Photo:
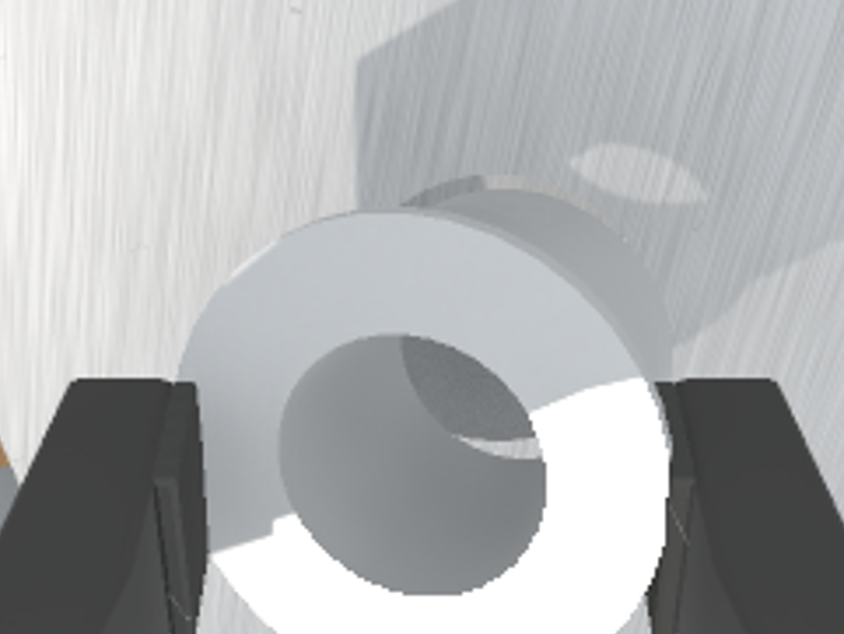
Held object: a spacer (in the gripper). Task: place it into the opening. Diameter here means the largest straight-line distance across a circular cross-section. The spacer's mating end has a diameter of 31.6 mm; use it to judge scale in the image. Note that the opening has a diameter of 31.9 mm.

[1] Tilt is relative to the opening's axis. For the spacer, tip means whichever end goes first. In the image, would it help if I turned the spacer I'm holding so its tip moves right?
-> No
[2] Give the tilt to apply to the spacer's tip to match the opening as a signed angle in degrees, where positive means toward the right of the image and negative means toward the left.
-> -15°
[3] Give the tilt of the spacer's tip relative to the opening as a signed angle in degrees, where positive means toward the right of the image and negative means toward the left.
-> +15°
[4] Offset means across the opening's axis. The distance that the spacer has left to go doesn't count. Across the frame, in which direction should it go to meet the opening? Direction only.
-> left
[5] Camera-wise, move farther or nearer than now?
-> Farther
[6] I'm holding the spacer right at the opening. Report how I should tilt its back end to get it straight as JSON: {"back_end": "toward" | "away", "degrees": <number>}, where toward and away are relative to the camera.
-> {"back_end": "away", "degrees": 9}
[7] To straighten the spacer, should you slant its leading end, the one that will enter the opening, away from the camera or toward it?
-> toward
